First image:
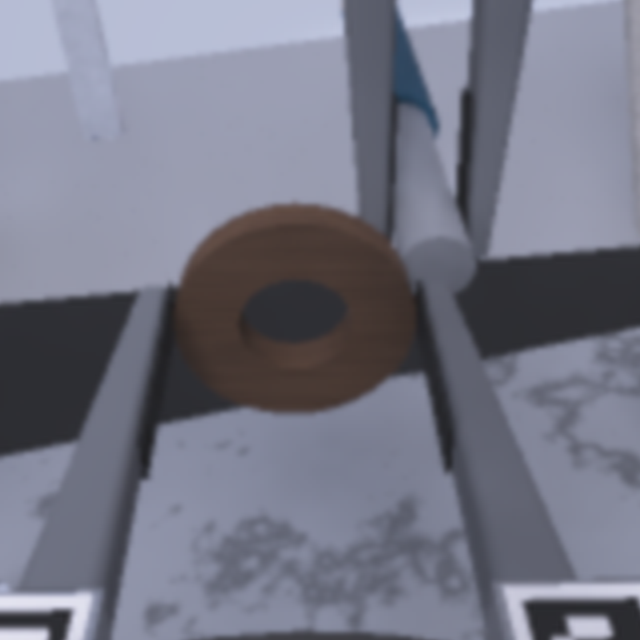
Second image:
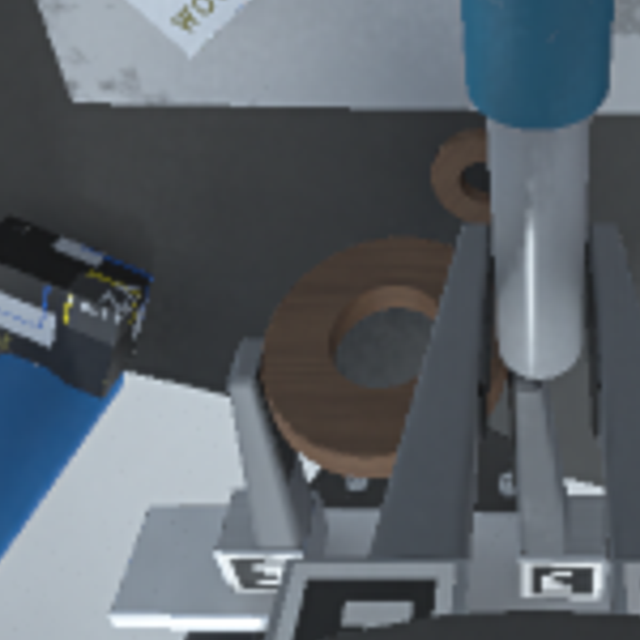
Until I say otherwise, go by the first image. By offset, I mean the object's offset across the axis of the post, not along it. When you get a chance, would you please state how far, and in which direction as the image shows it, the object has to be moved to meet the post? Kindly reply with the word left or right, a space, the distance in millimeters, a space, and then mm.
right 24.8 mm
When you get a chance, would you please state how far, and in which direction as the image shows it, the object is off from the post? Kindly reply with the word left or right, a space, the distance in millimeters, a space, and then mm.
left 24.8 mm
